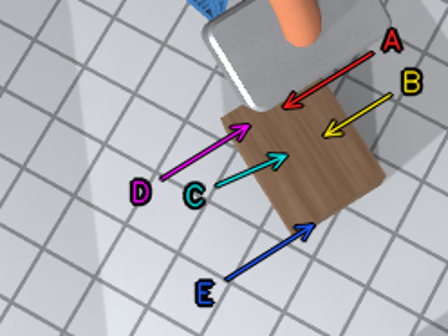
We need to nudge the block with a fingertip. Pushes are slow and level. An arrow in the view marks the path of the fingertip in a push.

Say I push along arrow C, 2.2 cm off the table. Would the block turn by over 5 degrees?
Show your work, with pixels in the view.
The push goes from (217, 185) to (285, 155).
In the view, it goes mostly right.
The center of mass is at (302, 152).
The push's line passes through the center of mass.
Pushing right, through the center of mass, slides it with almost no turn.
Answer: No.
